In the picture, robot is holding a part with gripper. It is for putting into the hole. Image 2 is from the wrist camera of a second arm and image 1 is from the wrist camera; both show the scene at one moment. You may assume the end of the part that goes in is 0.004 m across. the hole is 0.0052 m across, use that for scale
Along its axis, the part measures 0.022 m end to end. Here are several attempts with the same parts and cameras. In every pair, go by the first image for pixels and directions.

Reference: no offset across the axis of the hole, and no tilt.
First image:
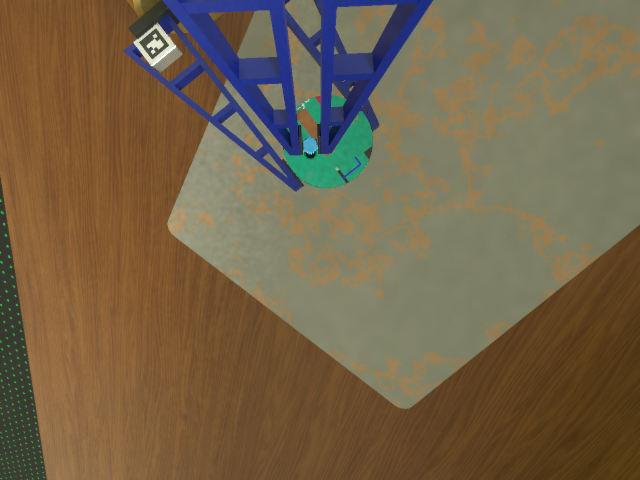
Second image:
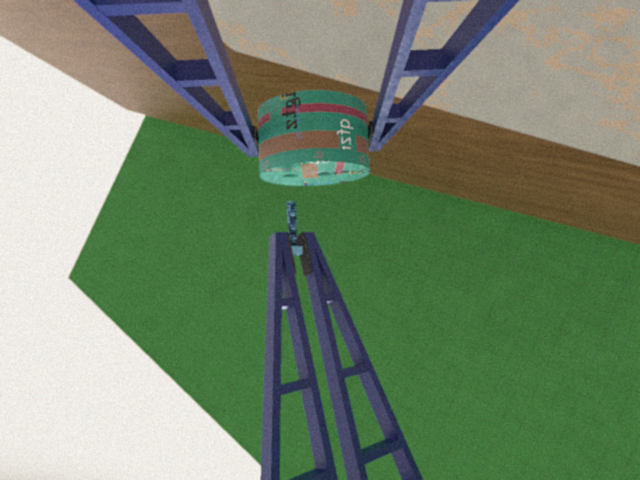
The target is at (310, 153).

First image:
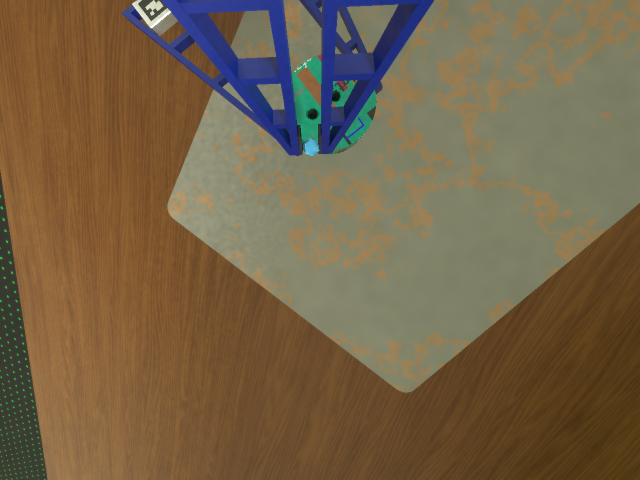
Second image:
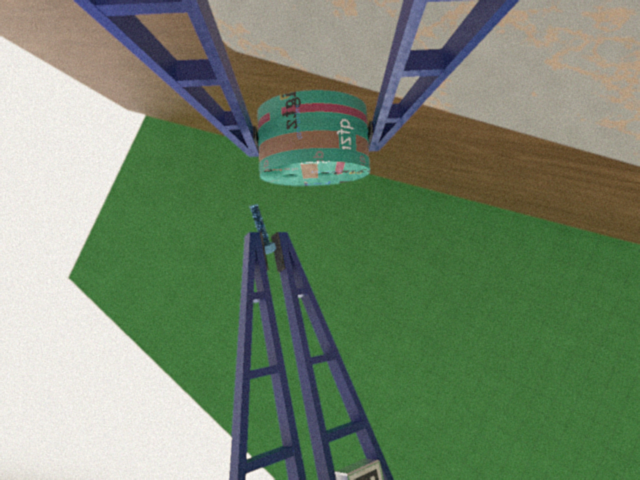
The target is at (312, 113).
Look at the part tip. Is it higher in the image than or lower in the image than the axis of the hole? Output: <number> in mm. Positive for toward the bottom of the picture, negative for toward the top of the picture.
17.6

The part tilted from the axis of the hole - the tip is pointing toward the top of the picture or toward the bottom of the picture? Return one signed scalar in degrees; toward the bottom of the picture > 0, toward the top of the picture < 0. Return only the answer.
-5

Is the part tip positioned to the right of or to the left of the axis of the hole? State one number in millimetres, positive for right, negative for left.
-7.8

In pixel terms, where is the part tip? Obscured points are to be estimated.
(296, 147)

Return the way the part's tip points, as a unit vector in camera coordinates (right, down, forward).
[-0.37, -0.20, 0.91]

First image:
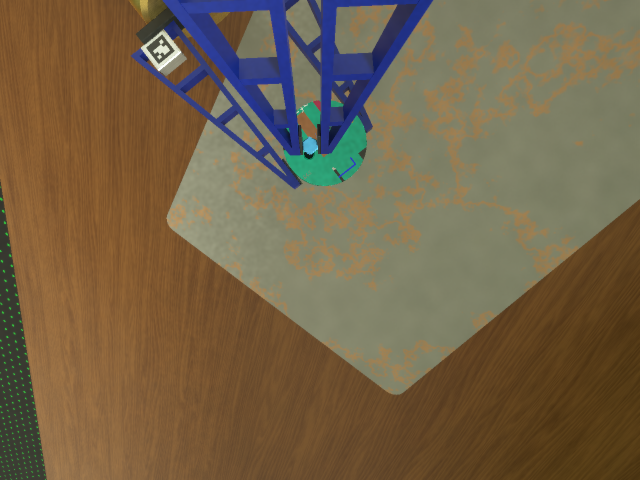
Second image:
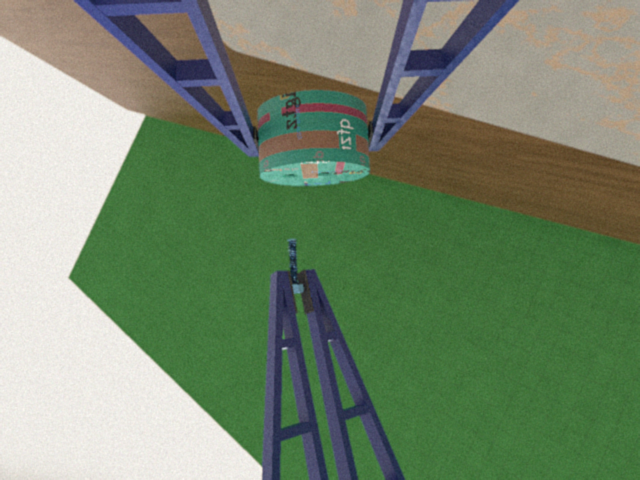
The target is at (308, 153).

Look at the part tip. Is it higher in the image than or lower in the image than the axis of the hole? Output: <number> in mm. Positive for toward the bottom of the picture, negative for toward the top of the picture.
0.6

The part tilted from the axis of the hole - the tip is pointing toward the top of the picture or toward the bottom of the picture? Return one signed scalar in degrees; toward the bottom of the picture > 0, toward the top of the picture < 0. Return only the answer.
0

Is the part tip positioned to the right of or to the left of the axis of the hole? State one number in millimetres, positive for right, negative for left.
0.0

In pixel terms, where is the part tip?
(309, 150)

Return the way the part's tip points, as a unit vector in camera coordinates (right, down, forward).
[-0.04, -0.13, 0.99]

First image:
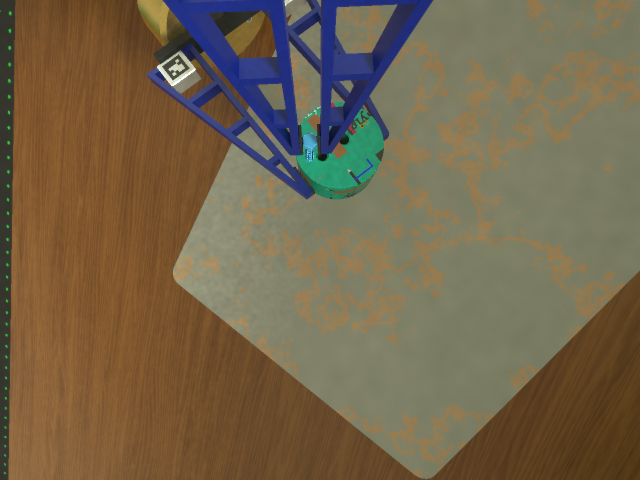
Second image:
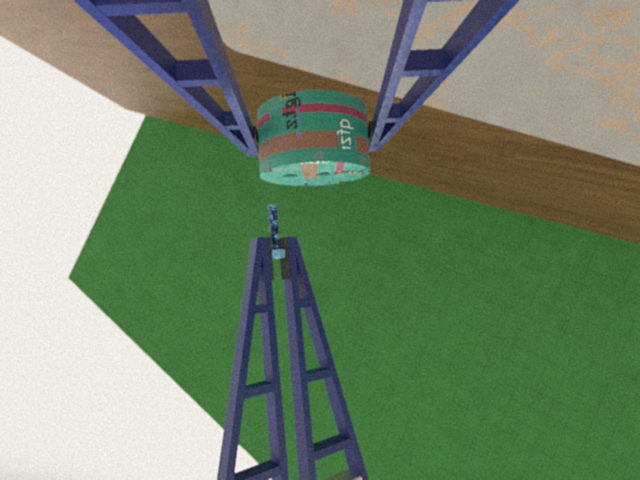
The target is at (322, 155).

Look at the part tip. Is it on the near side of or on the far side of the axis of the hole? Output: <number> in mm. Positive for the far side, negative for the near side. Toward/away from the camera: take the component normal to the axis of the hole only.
-4.8

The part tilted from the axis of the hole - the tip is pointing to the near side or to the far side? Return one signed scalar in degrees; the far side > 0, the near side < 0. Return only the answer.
-2

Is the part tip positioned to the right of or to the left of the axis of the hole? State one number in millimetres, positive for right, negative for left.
-6.2

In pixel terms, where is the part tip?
(309, 157)

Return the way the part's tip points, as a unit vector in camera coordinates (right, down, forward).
[-0.03, 0.13, 0.99]
